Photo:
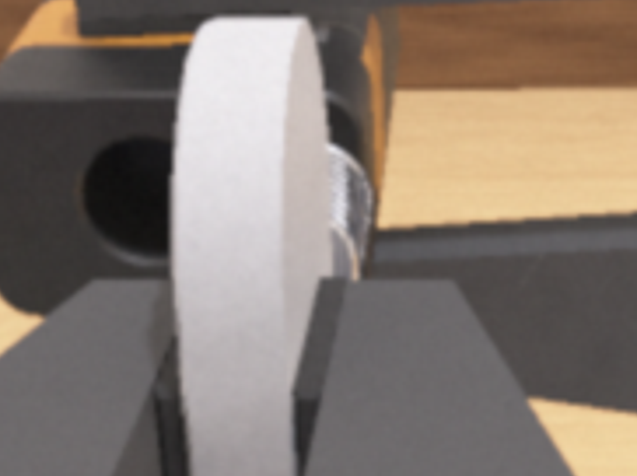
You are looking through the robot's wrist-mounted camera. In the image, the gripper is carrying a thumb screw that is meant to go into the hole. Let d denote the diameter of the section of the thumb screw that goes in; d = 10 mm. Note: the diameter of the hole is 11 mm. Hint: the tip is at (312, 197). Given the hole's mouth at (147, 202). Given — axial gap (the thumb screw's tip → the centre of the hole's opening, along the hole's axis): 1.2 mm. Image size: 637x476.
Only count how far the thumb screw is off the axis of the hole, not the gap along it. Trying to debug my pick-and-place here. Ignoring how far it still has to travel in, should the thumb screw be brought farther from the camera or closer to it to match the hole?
Farther

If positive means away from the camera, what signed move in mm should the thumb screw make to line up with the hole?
+5.6 mm

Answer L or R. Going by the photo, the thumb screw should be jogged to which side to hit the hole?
L

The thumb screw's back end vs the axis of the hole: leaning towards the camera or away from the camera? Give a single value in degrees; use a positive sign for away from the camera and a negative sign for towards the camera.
-6
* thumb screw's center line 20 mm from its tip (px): (285, 290)
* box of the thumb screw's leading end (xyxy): [253, 141, 370, 252]
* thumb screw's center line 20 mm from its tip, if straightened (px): (287, 317)
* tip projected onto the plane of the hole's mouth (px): (313, 191)
